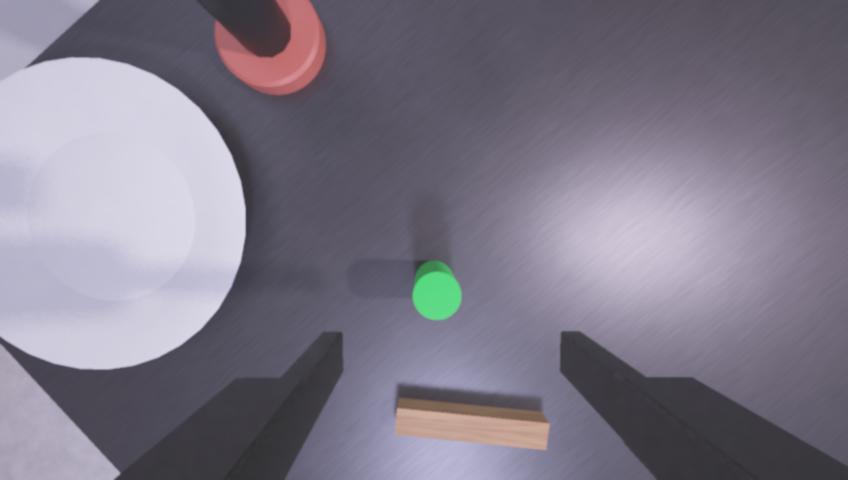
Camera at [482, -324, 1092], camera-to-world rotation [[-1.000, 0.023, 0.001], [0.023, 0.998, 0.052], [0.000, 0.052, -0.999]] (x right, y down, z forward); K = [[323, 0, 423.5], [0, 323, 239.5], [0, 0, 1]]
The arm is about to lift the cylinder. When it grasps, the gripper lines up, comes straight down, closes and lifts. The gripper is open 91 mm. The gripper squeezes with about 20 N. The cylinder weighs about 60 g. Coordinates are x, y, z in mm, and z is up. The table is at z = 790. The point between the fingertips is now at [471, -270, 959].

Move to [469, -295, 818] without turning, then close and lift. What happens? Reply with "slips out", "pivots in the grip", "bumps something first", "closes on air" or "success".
slips out
